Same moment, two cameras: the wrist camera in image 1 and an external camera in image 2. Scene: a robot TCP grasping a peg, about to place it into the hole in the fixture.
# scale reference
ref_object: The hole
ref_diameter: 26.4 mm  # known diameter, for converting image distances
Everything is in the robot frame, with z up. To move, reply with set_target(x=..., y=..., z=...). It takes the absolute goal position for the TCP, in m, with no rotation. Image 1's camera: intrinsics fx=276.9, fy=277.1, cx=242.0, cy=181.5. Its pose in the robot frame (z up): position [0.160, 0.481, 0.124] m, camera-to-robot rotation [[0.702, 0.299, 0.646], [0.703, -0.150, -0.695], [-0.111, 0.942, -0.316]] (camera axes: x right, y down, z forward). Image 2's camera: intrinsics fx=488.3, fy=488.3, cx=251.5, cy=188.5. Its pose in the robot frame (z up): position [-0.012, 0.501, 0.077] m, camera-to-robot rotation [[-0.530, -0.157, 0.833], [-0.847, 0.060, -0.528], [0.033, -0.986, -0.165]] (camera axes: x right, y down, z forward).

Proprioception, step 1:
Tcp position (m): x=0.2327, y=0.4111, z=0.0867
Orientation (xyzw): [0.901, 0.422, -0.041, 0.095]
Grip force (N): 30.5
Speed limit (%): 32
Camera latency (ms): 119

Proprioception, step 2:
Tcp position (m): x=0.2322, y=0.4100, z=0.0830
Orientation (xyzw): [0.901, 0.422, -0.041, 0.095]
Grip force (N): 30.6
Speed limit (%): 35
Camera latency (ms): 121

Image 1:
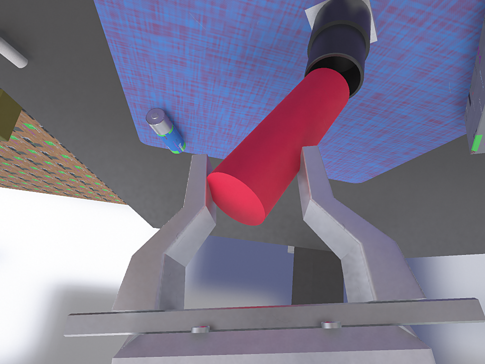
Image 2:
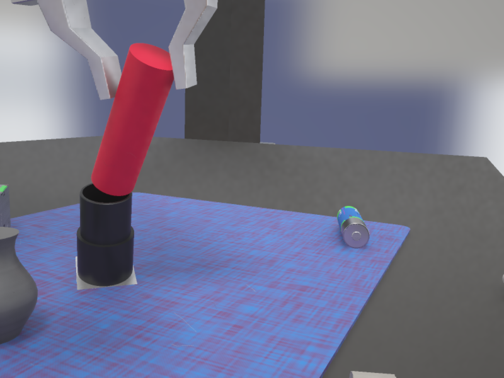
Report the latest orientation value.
[0.901, 0.422, -0.041, 0.095]

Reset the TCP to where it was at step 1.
set_target(x=0.2327, y=0.4111, z=0.0867)
